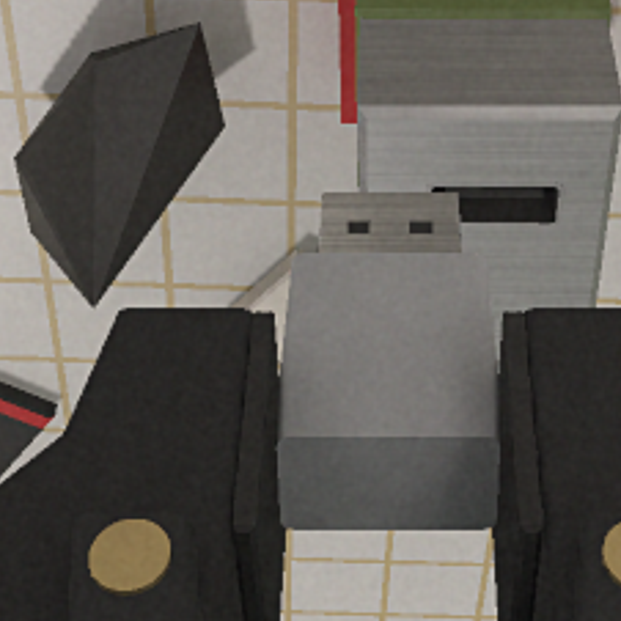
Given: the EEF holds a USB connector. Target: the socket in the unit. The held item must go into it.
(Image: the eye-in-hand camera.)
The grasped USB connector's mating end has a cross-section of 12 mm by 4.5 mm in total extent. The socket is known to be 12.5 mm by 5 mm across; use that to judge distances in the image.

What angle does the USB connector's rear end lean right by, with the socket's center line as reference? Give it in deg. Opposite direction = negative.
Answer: +0.5

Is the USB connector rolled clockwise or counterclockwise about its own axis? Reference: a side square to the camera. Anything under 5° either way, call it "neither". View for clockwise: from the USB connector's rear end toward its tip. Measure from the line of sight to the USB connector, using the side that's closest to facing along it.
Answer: neither

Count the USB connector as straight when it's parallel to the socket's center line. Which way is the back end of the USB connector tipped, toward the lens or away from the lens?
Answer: Toward the lens

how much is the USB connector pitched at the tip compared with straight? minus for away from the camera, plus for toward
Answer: -11.3°

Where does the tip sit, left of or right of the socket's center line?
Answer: left

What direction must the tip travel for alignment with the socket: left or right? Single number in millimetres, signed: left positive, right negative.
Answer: -9.7

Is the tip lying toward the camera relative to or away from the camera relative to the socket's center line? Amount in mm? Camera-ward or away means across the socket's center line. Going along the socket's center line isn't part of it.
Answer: 9.4 mm toward
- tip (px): (390, 212)
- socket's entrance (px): (494, 204)
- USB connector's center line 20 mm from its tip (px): (389, 356)
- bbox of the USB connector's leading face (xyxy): [322, 190, 458, 233]
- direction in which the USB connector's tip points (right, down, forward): [0.00, -0.47, 0.88]
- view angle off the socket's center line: 44.7°
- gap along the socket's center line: 10.0 mm
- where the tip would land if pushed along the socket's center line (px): (390, 136)
